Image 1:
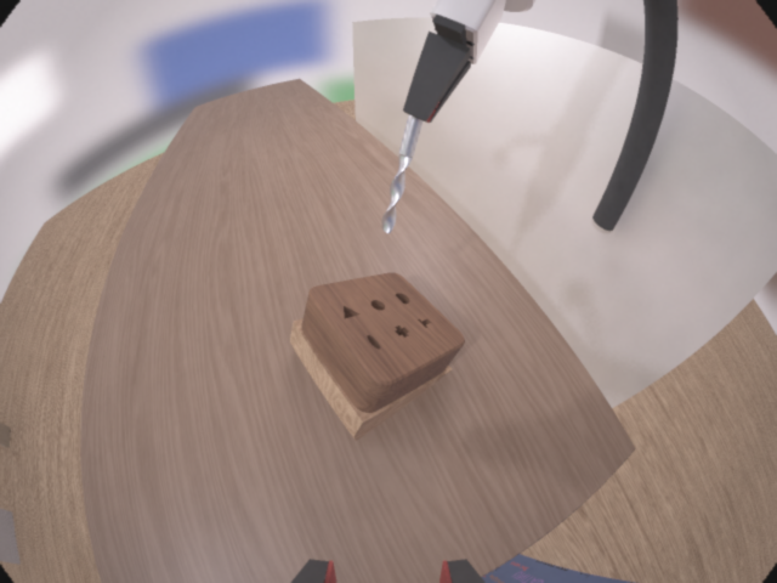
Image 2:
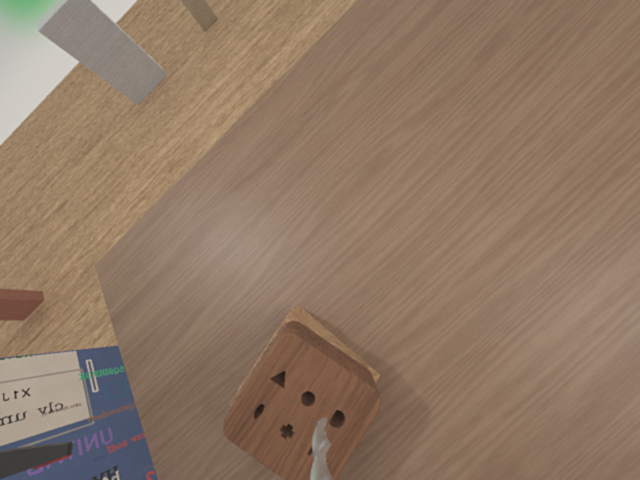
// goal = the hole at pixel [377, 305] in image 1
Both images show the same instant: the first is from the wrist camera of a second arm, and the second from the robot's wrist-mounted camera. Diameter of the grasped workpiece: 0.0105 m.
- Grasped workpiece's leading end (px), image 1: (386, 230)
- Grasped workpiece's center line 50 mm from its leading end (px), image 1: (402, 167)
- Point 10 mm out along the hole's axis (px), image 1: (381, 295)
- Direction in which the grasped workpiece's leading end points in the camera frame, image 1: [-0.23, 0.80, 0.55]
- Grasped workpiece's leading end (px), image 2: (321, 423)
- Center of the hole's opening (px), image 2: (308, 398)
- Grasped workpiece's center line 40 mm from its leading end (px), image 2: (321, 470)
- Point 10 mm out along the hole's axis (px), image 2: (307, 406)
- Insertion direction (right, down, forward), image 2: [0.00, 0.08, 1.00]
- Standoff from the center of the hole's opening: 58.4 mm
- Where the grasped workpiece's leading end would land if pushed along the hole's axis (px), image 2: (321, 377)
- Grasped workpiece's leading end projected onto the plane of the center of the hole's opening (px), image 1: (363, 289)
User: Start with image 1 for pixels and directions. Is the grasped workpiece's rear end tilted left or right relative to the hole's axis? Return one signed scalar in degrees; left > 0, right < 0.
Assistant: +6
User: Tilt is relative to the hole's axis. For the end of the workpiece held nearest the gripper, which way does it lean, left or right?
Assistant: left
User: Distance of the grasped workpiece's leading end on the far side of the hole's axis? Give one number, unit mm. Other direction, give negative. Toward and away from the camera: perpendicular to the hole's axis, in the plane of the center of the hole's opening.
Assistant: +13.0
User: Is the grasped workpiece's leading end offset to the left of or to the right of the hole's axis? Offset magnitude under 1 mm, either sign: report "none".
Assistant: Left
